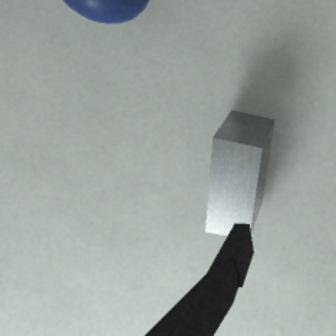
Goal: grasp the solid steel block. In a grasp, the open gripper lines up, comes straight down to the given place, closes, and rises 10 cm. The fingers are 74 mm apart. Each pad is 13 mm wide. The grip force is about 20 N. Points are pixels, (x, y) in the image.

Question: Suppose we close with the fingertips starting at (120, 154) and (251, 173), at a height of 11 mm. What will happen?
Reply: A finger hits the solid steel block on the way in.
